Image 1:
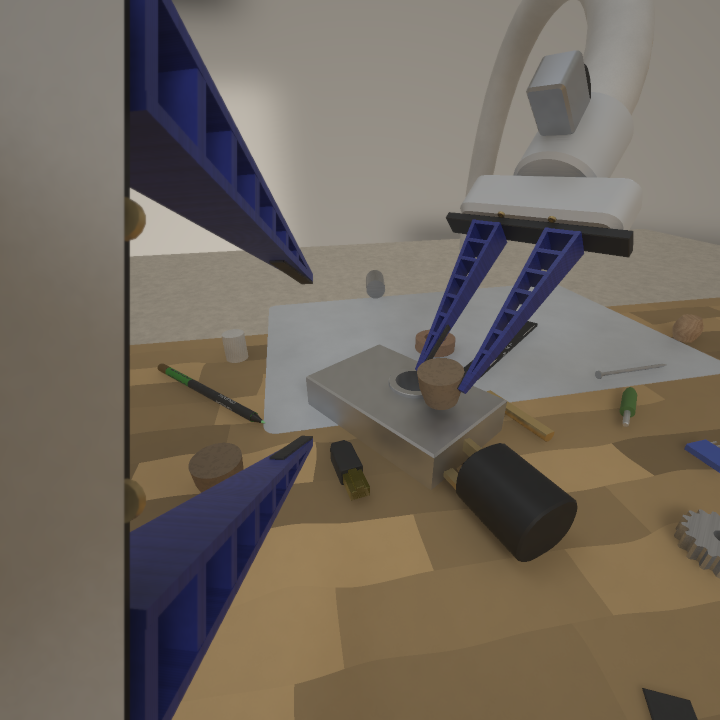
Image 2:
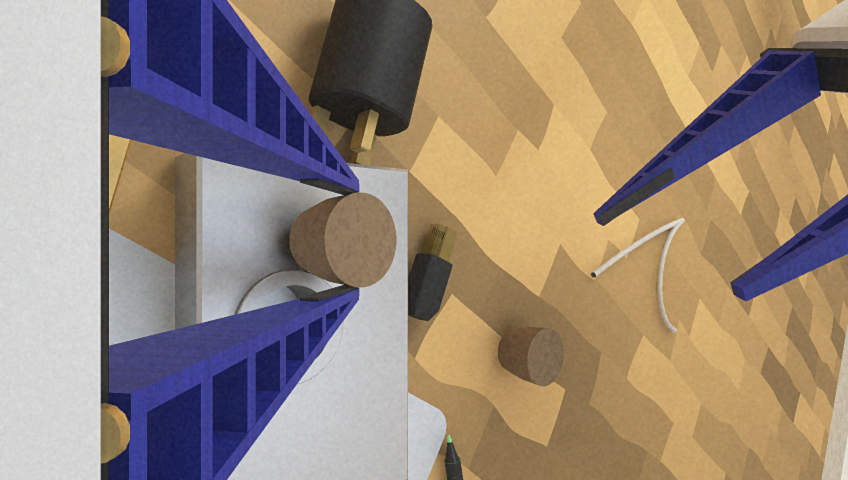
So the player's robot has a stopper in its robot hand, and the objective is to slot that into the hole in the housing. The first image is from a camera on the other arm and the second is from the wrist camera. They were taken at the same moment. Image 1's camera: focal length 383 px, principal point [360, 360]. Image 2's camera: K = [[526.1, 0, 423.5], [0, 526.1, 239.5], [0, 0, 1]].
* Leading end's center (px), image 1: [441, 398]
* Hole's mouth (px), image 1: [415, 380]
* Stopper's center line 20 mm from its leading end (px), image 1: [440, 374]
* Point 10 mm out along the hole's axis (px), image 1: [415, 368]
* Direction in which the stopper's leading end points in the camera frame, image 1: [0.14, 0.81, 0.56]
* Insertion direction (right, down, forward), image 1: [0.02, 0.88, 0.48]
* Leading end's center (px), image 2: [317, 240]
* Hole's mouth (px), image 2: [293, 327]
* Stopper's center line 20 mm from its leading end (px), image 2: [356, 239]
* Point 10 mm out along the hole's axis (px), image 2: [307, 331]
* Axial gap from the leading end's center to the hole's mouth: 1.9 mm
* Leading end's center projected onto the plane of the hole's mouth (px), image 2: [314, 240]
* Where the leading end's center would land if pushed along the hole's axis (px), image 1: [440, 401]
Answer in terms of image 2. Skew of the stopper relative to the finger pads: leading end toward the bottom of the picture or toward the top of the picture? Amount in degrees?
0°
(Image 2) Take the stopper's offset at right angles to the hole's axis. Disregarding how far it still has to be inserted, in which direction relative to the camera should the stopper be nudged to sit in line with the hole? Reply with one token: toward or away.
toward
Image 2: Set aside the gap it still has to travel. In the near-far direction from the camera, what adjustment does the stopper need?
Move it nearer the camera.
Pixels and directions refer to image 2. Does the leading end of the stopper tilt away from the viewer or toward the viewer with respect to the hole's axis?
Toward
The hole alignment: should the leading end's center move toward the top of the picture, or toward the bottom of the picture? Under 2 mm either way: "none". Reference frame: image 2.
Down
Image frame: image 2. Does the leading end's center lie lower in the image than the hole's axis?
No
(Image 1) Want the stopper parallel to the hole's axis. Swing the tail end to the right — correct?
Yes
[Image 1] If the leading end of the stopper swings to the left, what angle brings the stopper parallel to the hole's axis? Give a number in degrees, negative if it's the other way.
6
